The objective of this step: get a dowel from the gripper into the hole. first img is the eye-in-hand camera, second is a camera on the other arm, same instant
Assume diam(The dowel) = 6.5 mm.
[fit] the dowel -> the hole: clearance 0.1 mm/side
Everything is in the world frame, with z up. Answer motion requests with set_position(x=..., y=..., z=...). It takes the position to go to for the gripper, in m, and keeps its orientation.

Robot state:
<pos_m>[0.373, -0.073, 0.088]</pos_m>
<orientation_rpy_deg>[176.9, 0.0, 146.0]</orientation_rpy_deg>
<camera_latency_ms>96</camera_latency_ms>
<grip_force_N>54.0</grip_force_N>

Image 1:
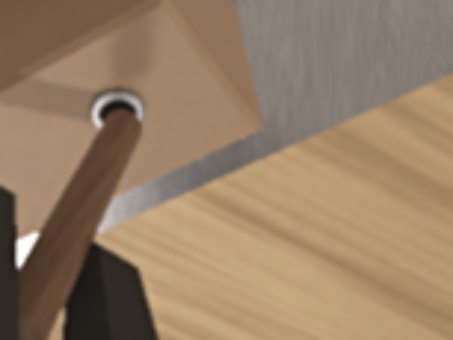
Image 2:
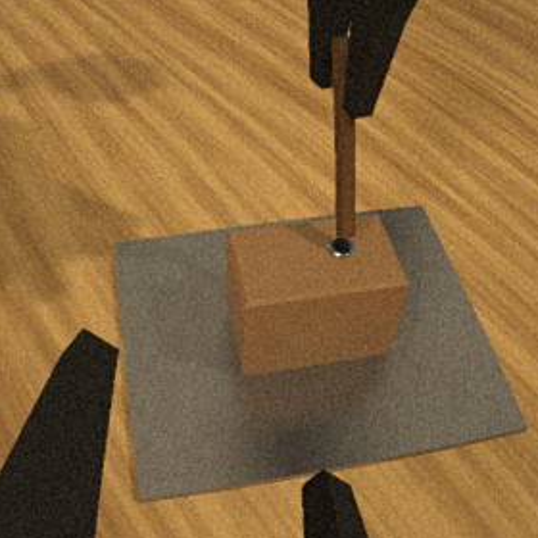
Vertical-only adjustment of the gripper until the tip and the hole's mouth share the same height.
set_position(x=0.373, y=-0.073, z=0.083)
